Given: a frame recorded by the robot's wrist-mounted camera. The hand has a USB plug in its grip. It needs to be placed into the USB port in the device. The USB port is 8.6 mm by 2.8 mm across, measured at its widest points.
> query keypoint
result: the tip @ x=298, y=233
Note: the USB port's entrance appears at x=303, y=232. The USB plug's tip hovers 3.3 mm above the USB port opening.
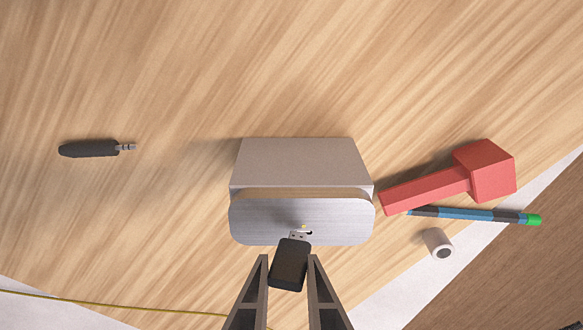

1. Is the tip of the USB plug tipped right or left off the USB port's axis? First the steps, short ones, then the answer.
Tip at x=298, y=233
20 mm back along its center line: x=289, y=266
If it were straight, that would be at x=300, y=266
The difference has a component of 11.1 px left
At about 2.43 px/mm, that's 11.1 / 2.43 = 4.6 mm
Its tail end leans asin(4.6 / 20) = 13° that way, so its tip points right
So: Right
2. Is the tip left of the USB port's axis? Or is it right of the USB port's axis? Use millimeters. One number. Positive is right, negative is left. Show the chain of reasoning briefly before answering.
Tip at x=298, y=233, USB port at x=303, y=232
Gap along the axis ≈ 3.3 mm
Pushed straight in, it lands at x=298, y=228
Its miss has a component of 4.7 px left
Scale that way ≈ 2.09 px/mm
Offset = 4.7 / 2.09 = 2.2 mm
So: -2.2
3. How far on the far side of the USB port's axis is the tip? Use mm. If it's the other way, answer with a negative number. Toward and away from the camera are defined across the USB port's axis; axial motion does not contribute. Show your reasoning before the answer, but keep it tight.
Tip at x=298, y=233, USB port at x=303, y=232
Gap along the axis ≈ 3.3 mm
Pushed straight in, it lands at x=298, y=228
Its miss has a component of 4.4 px closer to the camera
Scale that way ≈ 1.59 px/mm
Offset = 4.4 / 1.59 = 2.8 mm
So: -2.8
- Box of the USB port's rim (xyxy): [294, 230, 312, 234]
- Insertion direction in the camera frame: [0.00, -0.49, 0.87]
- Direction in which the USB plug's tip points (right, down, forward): [0.23, -0.51, 0.83]
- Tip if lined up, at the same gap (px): x=303, y=237
